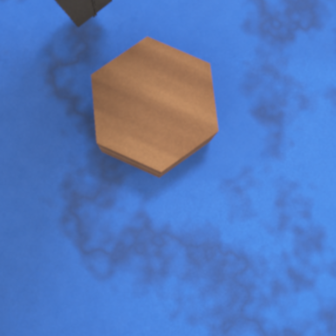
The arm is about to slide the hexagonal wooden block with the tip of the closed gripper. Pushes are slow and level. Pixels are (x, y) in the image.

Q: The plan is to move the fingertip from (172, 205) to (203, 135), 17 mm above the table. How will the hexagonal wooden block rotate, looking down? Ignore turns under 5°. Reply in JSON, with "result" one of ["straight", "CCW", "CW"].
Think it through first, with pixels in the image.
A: In the image, it goes mostly up.
The center of mass is at (153, 109).
The push's line passes right of the center of mass.
Pushing up, right of the center of mass, turns it counterclockwise.
Answer: {"result": "CCW"}
